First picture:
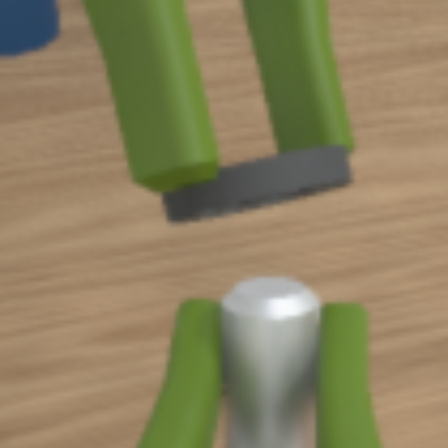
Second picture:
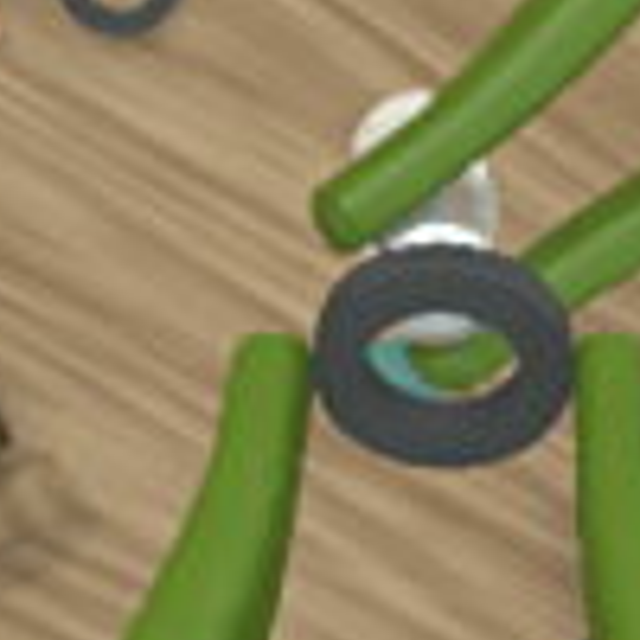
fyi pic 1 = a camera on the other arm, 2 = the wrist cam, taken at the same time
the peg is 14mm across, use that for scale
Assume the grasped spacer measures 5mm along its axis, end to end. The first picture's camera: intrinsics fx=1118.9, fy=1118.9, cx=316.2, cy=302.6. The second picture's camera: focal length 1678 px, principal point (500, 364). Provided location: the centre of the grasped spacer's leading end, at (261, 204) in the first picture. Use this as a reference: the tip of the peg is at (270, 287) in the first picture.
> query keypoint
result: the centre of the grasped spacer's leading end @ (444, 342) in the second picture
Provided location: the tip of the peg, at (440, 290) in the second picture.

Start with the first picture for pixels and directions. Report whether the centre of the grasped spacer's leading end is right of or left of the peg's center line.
Left
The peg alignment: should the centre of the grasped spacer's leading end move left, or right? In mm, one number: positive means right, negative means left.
1.2
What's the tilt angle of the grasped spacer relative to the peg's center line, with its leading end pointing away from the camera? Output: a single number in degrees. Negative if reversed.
-17
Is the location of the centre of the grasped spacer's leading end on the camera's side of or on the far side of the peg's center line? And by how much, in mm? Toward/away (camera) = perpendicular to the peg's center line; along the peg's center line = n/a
Far side, 1.1 mm
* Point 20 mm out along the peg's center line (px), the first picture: (270, 149)
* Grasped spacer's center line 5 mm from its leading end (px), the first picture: (253, 169)
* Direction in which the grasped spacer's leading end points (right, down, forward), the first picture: [0.22, 0.97, 0.05]
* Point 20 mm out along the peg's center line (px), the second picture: (450, 355)
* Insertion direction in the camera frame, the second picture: [-0.09, -0.36, 0.93]
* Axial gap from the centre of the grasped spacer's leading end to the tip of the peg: 12.0 mm
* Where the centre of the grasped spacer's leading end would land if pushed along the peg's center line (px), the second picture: (438, 304)
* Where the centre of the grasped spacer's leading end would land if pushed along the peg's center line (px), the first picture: (261, 285)
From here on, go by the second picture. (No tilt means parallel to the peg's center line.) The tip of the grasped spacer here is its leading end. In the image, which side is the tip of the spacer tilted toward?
Right
